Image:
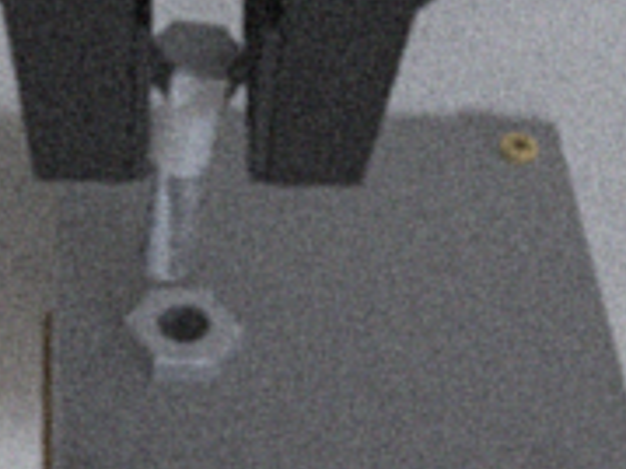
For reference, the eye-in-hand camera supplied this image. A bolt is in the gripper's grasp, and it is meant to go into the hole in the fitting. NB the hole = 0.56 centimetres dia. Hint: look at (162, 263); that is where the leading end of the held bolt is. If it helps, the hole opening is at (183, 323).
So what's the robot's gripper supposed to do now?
Tilt the bolt's back end 3° to the left and 3° toward the viewer, pivoting on its tip. Move the bolt 2.7 mm to the right and 5.7 mm away from the viewer. Then guide it straight in.

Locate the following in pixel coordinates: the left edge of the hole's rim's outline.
(156, 320)

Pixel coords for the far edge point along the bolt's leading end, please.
(164, 246)

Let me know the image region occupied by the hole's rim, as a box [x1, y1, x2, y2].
[156, 304, 210, 343]

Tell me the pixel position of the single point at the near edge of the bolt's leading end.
(160, 280)

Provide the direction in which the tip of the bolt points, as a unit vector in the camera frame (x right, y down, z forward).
[-0.11, 0.65, 0.75]

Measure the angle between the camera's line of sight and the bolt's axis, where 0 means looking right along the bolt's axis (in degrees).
49

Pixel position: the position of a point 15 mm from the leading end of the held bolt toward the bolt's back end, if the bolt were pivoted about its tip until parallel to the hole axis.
(175, 139)

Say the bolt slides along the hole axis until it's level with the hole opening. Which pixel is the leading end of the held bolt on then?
(152, 360)
